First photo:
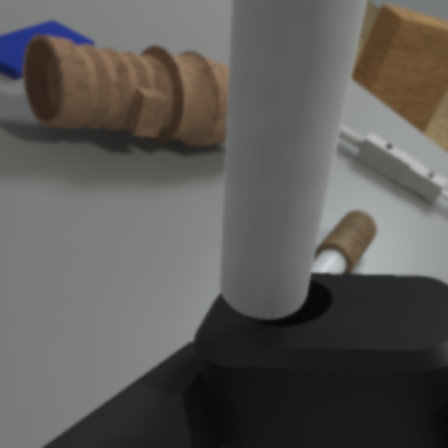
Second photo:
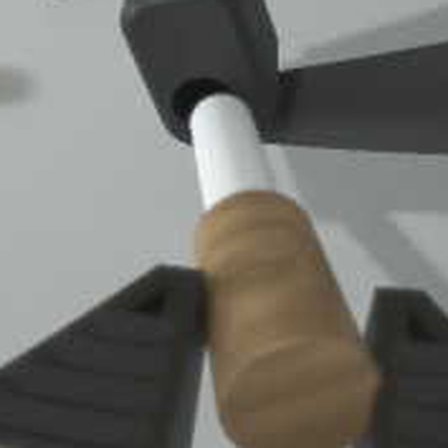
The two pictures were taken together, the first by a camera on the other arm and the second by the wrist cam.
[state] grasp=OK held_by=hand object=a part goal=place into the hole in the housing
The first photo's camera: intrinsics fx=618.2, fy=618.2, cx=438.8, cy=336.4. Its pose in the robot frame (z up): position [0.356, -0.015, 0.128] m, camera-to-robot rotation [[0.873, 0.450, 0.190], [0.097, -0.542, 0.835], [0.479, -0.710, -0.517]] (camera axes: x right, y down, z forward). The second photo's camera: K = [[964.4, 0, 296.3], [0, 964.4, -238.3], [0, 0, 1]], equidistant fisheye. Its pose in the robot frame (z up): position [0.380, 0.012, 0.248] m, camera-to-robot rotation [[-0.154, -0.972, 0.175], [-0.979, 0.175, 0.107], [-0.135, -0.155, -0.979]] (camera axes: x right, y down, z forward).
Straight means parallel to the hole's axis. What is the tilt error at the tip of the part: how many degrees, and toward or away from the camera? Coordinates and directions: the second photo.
21° away from the camera
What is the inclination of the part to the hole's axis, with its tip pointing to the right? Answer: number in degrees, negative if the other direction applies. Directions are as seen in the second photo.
-6
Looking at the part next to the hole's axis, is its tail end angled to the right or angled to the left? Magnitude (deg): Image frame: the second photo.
6° right
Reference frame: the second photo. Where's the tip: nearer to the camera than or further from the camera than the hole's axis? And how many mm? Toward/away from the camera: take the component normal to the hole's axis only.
1 mm further
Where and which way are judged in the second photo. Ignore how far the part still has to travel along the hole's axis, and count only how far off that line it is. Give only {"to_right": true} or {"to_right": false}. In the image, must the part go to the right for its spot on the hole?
{"to_right": false}
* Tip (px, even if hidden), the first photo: (263, 291)
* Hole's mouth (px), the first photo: (288, 301)
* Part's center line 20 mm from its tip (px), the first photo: (279, 168)
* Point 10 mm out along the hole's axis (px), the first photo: (278, 235)
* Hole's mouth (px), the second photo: (204, 104)
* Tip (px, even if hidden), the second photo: (221, 121)
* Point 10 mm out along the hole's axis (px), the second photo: (200, 139)
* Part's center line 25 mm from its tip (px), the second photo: (234, 172)
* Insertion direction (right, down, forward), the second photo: [-0.01, -0.30, 0.95]
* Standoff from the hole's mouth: 3 mm
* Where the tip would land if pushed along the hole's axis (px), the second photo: (222, 110)
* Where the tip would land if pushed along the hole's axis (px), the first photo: (267, 311)
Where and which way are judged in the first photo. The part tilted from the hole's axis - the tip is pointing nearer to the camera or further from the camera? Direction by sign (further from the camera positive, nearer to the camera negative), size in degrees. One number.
19
